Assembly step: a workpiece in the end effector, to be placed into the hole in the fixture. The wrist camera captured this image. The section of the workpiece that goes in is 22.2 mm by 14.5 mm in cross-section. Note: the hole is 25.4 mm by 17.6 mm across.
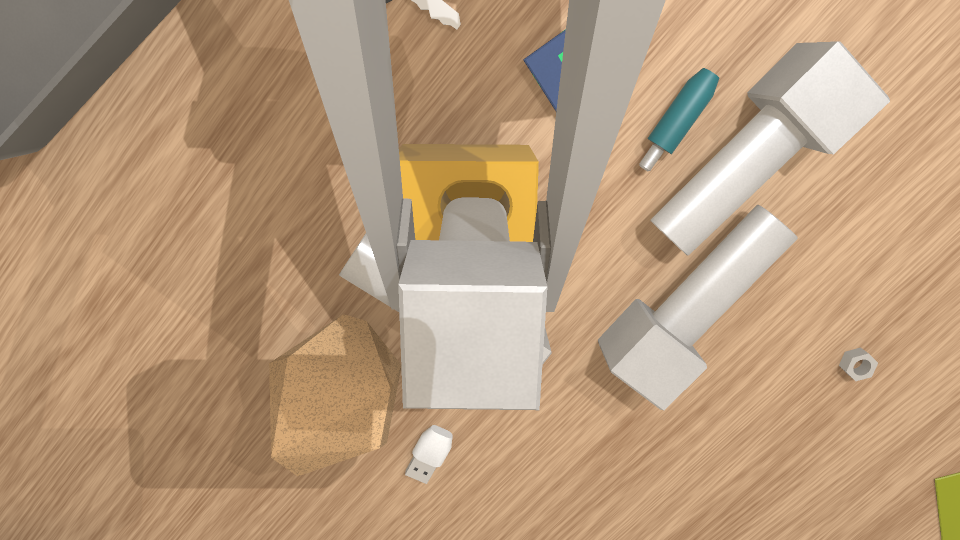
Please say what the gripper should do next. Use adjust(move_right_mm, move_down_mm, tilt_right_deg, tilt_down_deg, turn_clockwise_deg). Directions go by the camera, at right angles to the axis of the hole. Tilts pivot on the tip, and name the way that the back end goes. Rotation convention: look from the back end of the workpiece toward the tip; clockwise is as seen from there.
adjust(0.1, -1.3, 0, -5, 0)

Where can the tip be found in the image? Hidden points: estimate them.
(474, 217)

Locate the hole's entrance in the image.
(475, 206)

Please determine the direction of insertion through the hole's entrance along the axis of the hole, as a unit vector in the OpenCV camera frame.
[-0.01, -0.32, 0.95]

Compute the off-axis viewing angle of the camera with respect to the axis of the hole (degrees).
13

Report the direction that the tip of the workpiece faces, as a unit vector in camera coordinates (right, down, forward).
[0.00, -0.40, 0.92]

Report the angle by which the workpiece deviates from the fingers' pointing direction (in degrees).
63

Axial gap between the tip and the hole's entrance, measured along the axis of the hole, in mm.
Hard to tell when looking along the axis: probably 1 to 26 mm. A look from the side would settle it.

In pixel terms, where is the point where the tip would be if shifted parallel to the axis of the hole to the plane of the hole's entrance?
(474, 210)

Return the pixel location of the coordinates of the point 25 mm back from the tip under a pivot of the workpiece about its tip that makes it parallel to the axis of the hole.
(474, 236)

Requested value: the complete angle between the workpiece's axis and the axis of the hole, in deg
5
